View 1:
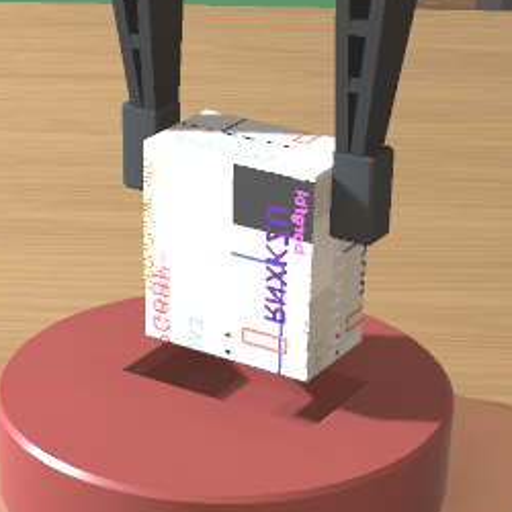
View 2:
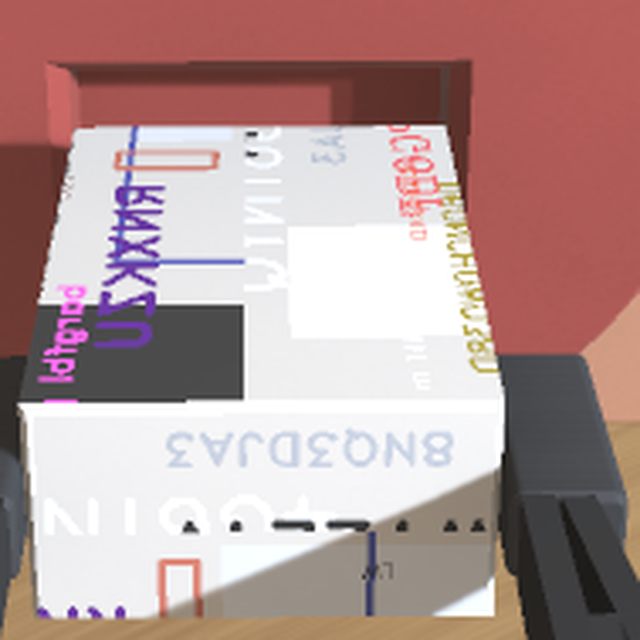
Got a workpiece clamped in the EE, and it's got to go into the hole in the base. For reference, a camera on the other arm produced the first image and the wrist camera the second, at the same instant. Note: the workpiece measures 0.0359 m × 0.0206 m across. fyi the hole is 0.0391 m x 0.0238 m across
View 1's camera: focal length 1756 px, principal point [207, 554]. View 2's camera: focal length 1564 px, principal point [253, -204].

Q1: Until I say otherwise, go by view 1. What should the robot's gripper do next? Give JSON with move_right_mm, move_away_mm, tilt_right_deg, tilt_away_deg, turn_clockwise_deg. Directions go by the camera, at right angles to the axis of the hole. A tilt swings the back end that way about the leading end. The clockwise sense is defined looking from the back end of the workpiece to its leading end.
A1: {"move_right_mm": 0.3, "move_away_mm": 0.4, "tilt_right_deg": 0, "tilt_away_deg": 0, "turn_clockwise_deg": 0}
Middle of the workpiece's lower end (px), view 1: [252, 340]
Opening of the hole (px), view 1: [253, 371]
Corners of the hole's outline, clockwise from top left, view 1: [136, 368], [202, 325], [371, 373], [309, 421]
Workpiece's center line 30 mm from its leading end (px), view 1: [256, 191]
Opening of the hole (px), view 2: [260, 180]
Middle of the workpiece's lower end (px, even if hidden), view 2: [260, 214]
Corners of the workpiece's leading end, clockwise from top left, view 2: [81, 129], [438, 127], [432, 295], [90, 297]
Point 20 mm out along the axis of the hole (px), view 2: [260, 303]
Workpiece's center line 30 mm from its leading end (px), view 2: [261, 429]
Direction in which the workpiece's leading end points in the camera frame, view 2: [0.00, -0.33, 0.94]
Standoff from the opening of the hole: 6.7 mm
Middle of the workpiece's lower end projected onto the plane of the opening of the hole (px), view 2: [260, 176]
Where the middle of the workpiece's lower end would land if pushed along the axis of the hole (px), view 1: [252, 372]
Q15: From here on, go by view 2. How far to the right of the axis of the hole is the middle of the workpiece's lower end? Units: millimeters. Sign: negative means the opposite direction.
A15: 0.0
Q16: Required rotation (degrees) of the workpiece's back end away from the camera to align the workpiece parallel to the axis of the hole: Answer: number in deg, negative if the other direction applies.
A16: 0
